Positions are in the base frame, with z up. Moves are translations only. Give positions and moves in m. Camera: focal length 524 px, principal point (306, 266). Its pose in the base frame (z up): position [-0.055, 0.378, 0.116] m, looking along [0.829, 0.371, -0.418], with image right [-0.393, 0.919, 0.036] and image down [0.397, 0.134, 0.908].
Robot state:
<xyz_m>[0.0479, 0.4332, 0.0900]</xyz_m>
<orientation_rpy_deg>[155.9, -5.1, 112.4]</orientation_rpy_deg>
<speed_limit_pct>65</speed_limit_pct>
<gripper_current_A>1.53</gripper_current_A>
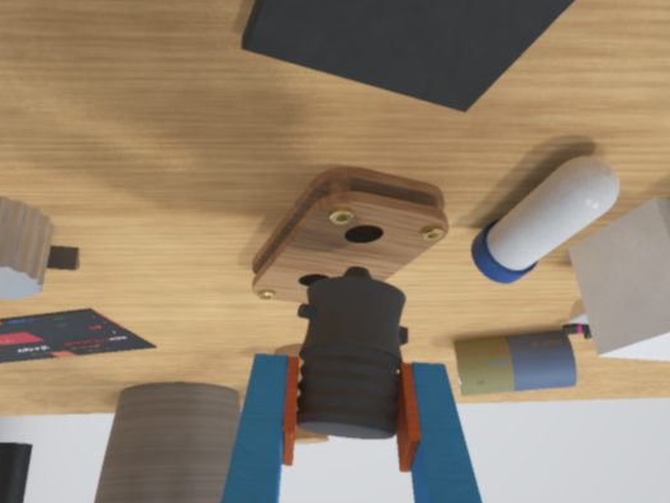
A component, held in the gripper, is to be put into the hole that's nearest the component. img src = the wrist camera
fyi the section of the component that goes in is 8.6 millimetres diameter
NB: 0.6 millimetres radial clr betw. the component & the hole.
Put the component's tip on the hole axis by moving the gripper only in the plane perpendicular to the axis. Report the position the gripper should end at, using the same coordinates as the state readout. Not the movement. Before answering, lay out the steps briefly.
Now at [0.0479, 0.4332, 0.0900]
Move by [-0.0010, 0.0021, 0.0000]
x: 0.0479 - 0.0010 = 0.0469
y: 0.4332 + 0.0021 = 0.4353
z: 0.0900 + 0.0000 = 0.0900
=> [0.0469, 0.4353, 0.0900]
